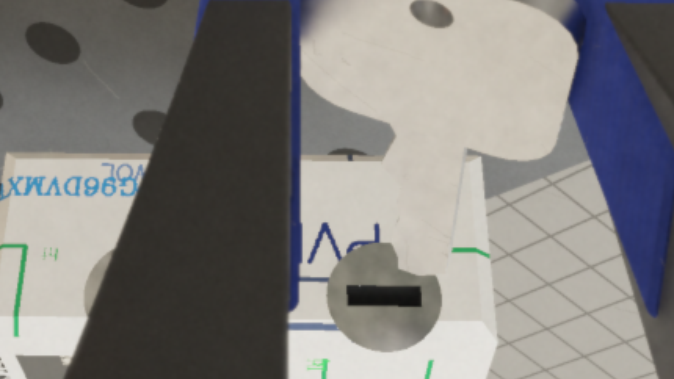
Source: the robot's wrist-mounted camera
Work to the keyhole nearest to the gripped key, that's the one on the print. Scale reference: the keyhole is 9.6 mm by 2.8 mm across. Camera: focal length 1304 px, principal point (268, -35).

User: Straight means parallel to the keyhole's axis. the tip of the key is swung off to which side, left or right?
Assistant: right
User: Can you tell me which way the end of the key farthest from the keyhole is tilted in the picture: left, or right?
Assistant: Left
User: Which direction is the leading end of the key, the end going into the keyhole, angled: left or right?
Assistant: right
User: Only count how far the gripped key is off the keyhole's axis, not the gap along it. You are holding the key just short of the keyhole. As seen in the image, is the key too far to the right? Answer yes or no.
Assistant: Yes
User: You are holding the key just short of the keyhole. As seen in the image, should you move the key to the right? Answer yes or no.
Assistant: No
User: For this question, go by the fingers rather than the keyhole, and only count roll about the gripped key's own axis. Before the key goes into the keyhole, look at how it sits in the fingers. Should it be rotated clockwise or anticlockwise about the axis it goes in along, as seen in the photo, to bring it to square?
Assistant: It should be rotated anticlockwise.
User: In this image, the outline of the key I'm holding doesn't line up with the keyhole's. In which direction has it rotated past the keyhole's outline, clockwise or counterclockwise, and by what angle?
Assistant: Clockwise, 21°.
